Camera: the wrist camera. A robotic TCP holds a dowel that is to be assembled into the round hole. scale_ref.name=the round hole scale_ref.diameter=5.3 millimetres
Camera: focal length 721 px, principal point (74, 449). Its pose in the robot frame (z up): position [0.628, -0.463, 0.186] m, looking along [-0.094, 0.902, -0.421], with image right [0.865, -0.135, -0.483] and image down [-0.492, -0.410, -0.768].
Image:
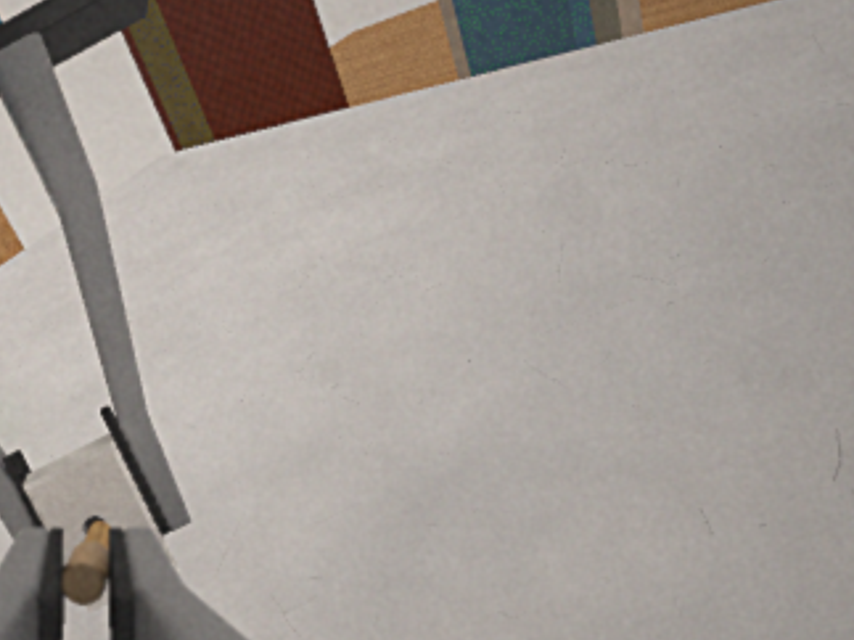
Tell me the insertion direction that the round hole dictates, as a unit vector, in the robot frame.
[0.00, 0.95, -0.30]
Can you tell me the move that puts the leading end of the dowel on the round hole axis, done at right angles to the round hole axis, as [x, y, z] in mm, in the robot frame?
[-1.6, -0.1, -0.4]
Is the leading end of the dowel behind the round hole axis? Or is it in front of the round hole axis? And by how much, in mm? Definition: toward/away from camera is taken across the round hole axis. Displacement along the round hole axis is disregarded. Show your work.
Leading end at (100, 532), round hole at (94, 527)
Gap along the axis ≈ 8.4 mm
Pushed straight in, it lands at (100, 522)
Its miss has a component of 4.9 px toward the viewer
Scale that way ≈ 4.3 px/mm
Offset = 4.9 / 4.3 = 1.1 mm
Answer: 1.1 mm in front
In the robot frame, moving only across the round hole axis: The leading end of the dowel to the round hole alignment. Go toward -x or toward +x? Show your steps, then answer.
Move to the right ≈ -1.3 mm, along [0.90, -0.13, -0.43]
Move away from the viewer ≈ 1.1 mm, along [-0.45, -0.27, -0.85]
x: -1.3 × 0.9 + 1.1 × -0.45 = -1.7 mm
Answer: -x
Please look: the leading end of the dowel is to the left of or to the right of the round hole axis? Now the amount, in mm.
1.3 mm right
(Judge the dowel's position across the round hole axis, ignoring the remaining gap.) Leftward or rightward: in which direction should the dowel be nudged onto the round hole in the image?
Leftward
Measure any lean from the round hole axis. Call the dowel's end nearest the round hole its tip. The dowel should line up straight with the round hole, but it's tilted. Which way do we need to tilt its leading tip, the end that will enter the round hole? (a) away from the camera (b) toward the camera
b
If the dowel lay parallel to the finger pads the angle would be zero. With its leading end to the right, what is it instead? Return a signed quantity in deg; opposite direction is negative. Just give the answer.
5
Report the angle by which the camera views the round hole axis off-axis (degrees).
15
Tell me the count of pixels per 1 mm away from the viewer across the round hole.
4.3
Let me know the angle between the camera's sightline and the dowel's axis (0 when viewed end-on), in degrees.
12
